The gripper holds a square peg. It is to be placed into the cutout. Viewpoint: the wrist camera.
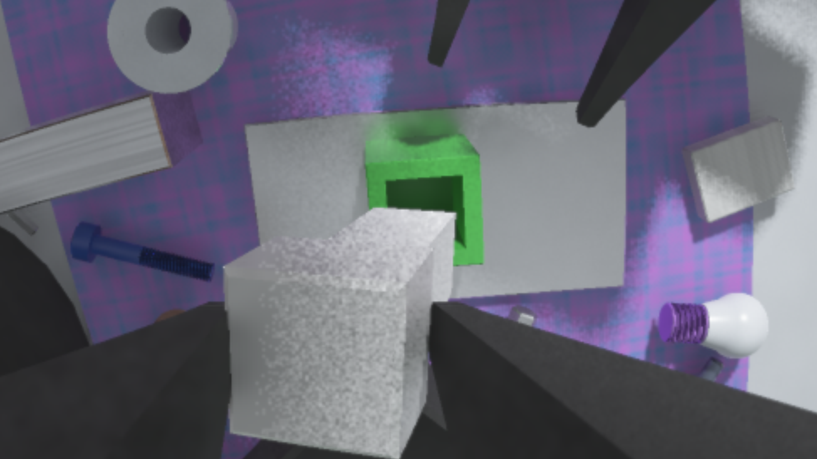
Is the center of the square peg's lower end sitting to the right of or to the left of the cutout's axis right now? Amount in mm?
4.2 mm left
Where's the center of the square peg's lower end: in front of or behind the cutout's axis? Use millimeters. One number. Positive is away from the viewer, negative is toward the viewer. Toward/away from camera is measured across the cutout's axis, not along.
0.6
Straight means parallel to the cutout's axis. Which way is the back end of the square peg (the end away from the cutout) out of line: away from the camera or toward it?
Toward it
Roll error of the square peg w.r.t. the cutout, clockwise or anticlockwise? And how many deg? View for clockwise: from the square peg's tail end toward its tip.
5° clockwise
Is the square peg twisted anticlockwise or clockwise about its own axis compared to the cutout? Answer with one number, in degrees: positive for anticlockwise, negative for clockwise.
-5
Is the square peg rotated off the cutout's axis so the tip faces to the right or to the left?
right
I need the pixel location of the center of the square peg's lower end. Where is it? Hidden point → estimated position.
(414, 249)
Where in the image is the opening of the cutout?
(426, 215)
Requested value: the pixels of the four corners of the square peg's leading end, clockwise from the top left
(380, 212), (450, 217), (447, 286), (379, 279)
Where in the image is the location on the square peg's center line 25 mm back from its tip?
(386, 280)
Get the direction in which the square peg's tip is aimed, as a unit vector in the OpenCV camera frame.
[0.32, -0.27, 0.91]
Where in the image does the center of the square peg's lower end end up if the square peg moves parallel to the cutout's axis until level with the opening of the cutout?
(409, 221)
